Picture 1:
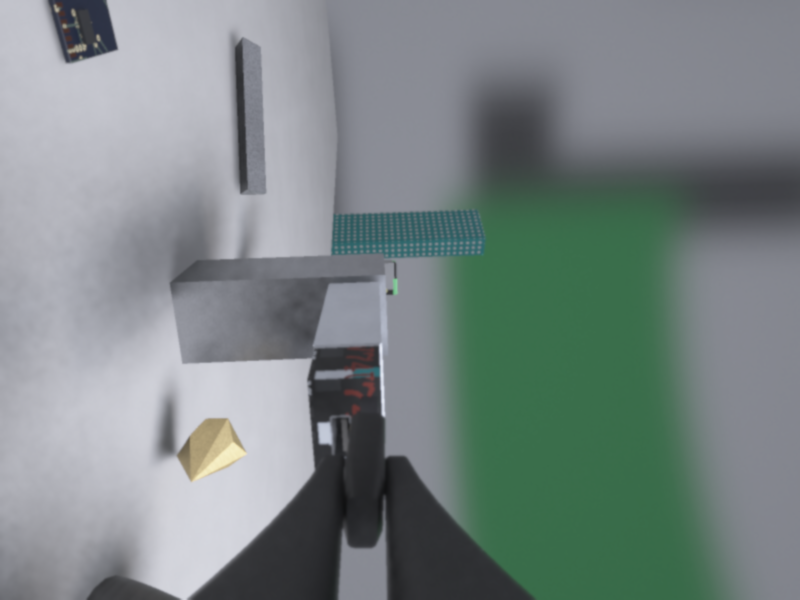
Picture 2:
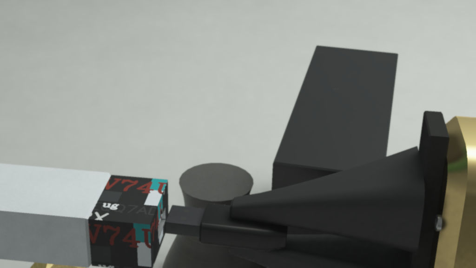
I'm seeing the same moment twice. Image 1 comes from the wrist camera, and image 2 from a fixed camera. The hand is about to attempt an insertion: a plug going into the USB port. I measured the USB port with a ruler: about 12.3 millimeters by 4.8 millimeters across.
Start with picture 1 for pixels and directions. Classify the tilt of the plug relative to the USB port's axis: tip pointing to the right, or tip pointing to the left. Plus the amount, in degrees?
Right, 1.6°

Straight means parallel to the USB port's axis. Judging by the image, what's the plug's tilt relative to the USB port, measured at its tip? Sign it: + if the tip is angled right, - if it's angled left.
1.6°

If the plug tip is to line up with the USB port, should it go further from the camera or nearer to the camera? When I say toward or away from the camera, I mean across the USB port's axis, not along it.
Further

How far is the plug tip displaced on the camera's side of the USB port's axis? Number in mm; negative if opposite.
+8.9

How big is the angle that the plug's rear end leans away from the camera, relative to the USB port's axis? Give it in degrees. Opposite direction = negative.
-0.2

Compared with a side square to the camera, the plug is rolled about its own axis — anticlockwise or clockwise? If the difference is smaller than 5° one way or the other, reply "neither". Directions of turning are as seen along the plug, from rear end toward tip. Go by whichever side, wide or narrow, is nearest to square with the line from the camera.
neither

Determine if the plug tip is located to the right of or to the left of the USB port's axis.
Right

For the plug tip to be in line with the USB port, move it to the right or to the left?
Left
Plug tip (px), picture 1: [369, 416]
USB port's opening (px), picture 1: [341, 437]
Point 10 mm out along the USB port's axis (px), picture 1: [339, 458]
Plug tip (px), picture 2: [168, 218]
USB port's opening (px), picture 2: [161, 223]
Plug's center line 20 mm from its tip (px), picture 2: [226, 225]
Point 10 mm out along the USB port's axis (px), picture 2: [189, 226]
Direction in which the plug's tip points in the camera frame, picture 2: [-0.99, -0.10, 0.09]
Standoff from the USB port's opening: 4.2 mm
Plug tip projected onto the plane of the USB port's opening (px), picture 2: [156, 217]
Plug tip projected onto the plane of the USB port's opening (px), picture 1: [369, 408]
